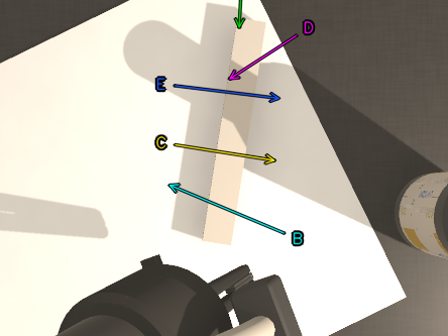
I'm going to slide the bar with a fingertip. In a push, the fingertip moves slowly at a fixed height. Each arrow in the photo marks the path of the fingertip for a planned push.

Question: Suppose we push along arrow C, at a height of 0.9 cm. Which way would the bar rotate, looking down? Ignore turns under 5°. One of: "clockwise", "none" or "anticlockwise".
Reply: anticlockwise
